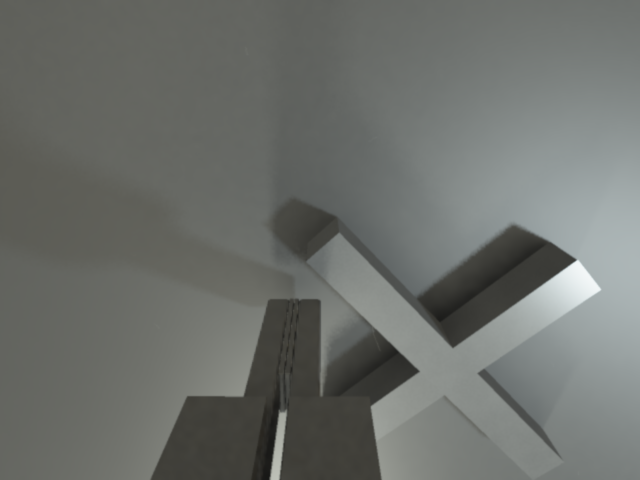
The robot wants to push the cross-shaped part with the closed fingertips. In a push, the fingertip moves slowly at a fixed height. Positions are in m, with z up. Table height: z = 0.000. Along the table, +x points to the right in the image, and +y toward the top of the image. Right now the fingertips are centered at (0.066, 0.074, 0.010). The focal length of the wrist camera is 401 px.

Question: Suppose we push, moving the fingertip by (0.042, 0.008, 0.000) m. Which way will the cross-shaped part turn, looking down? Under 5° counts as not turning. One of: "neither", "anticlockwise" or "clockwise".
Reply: clockwise

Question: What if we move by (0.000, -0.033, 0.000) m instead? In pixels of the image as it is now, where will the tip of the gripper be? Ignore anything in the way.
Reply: (296, 387)
